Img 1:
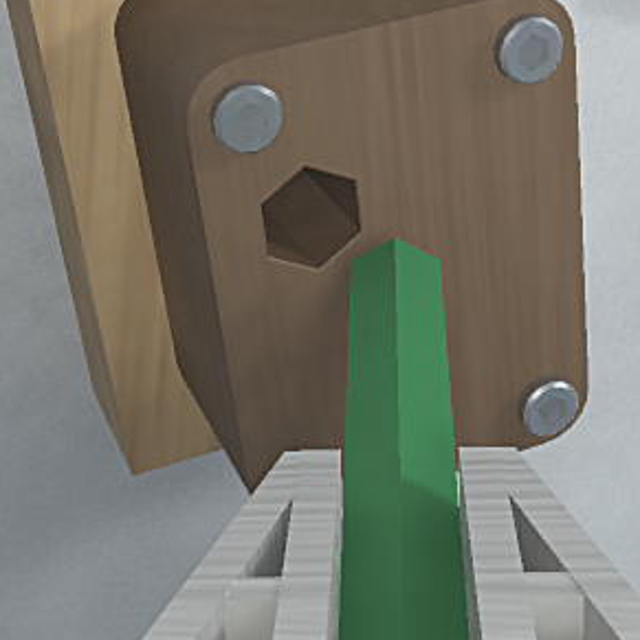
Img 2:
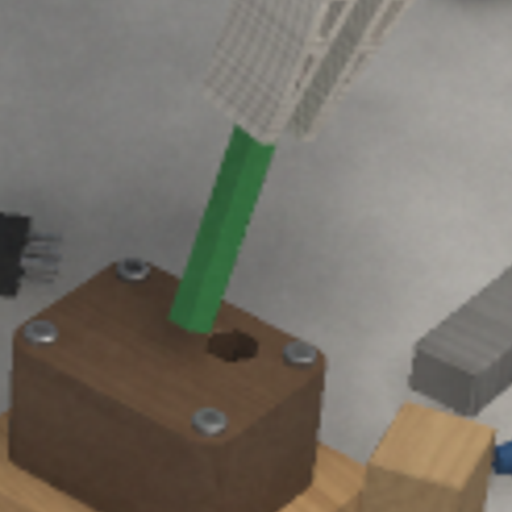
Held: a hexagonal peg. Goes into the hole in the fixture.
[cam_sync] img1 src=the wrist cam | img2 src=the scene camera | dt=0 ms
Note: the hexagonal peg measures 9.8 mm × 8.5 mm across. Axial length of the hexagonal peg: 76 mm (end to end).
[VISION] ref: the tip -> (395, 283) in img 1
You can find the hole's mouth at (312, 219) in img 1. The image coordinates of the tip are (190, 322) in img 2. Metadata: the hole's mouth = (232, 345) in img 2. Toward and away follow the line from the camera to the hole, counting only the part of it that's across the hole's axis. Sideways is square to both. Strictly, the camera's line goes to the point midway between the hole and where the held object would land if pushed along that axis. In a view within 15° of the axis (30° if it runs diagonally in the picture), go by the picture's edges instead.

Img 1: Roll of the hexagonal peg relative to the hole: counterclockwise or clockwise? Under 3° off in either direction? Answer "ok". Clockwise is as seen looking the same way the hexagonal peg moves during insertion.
Clockwise
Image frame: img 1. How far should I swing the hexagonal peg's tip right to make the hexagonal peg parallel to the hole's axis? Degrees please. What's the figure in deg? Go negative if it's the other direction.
-17
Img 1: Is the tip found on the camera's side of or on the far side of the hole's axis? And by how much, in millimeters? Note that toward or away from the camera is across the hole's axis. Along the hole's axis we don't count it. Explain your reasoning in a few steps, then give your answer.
Img 1: tip at (395, 283), hole at (312, 219)
Img 2: tip at (190, 322), hole at (232, 345)
Let g be the gap along the axis, d the offset away from img 1's camera, and s the offset to the right in img 1
s ≈ 1.9 mm
In img 1 it looks 9.9 mm out along the axis: 0.5 g + 0.86 d - 0.01 s = 9.9
In img 2 it looks 3.6 mm out along the axis: 0.81 g + 0.04 d - 0.59 s = 3.6
Solving: g = 5.4 mm, d = 8.4 mm
Answer: 8.4 mm to the far side
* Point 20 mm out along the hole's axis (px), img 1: (389, 307)
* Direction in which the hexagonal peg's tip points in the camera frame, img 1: [0.02, -0.47, 0.88]
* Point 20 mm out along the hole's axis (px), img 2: (240, 261)
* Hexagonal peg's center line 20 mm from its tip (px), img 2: (223, 229)
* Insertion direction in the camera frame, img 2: [-0.04, 0.81, 0.59]
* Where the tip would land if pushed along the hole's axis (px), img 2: (188, 345)
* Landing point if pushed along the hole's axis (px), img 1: (374, 260)
